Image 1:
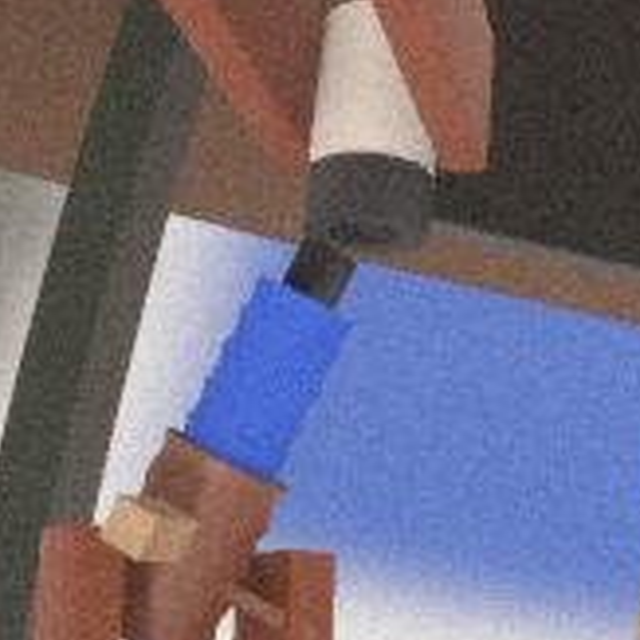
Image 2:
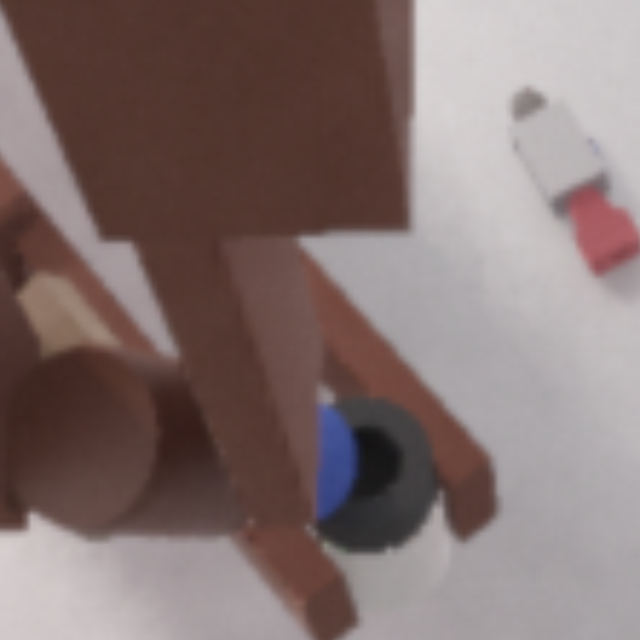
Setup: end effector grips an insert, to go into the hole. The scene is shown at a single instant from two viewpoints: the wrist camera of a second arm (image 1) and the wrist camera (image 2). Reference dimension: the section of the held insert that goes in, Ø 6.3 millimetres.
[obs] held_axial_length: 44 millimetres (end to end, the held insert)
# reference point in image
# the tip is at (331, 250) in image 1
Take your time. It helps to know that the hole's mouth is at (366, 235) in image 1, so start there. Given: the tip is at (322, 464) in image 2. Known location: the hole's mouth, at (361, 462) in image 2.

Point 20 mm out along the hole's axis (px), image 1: (353, 428)
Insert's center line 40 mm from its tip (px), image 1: (159, 600)
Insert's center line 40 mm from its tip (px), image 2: (105, 440)
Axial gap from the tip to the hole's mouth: 2.0 mm
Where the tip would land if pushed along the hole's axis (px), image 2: (325, 472)
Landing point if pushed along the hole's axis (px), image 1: (333, 231)
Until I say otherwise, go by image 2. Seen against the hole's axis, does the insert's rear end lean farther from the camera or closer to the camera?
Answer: Closer
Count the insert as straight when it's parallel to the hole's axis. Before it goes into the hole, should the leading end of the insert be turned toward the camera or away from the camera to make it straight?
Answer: toward
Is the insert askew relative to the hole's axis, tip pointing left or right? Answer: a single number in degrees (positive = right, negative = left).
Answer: 21
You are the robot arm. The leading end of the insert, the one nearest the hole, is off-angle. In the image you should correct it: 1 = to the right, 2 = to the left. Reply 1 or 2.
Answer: 2
